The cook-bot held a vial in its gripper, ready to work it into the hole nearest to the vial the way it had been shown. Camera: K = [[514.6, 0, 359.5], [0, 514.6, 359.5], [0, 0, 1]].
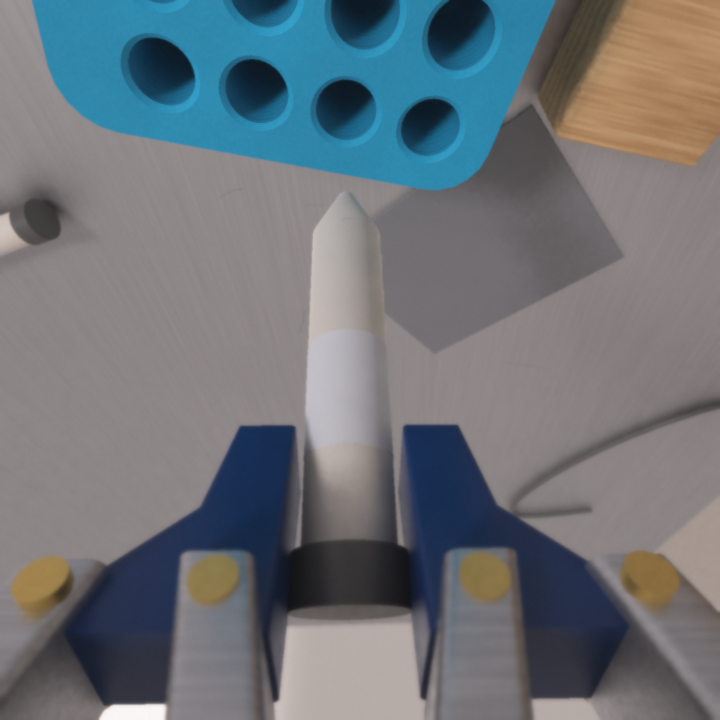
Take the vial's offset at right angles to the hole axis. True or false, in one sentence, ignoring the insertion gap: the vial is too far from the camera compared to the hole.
True, it is too far from the camera.
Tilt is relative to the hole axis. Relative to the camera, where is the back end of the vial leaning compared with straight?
Away from the camera
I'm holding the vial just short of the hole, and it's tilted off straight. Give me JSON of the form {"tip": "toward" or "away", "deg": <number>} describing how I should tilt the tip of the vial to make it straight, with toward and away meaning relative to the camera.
{"tip": "away", "deg": 6}
